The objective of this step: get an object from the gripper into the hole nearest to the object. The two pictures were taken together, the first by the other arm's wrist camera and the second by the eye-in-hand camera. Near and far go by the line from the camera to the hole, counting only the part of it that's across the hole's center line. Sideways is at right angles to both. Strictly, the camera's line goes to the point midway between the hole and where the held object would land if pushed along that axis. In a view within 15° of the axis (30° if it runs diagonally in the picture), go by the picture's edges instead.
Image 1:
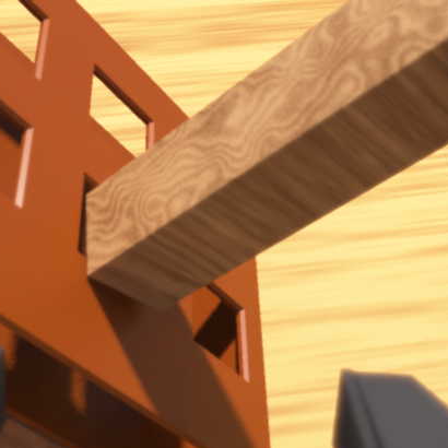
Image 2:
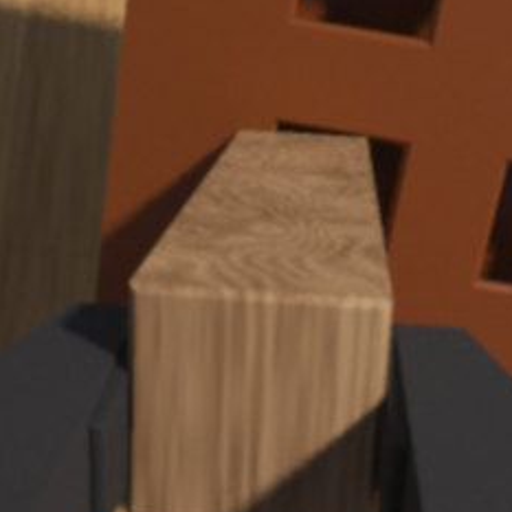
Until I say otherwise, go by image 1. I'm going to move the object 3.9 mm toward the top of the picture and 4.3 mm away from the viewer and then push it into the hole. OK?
Not yet. Swing the object's tail end 4 degrees toward the bottom of the picture and 5 degrees away from the viewer, pivoting on its tip. Twist it 7 degrees clockwise, as seen from its tail end. Then make that move, and slide it straight in.
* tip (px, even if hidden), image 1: (121, 254)
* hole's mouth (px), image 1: (117, 239)
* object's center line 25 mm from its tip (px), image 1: (196, 205)
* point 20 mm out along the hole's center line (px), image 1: (180, 204)
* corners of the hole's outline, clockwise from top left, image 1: (87, 176), (149, 230), (147, 301), (80, 250)
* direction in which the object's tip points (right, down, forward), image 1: [-0.72, 0.40, 0.57]
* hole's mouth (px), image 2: (329, 196)
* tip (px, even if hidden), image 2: (299, 195)
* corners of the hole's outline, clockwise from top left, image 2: (277, 124), (405, 146), (379, 265), (257, 244)
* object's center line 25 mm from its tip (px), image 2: (293, 224)
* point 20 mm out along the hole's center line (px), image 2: (328, 230)
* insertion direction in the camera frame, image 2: [0.06, -0.37, 0.93]
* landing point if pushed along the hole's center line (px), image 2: (299, 193)
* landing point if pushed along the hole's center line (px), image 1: (117, 257)
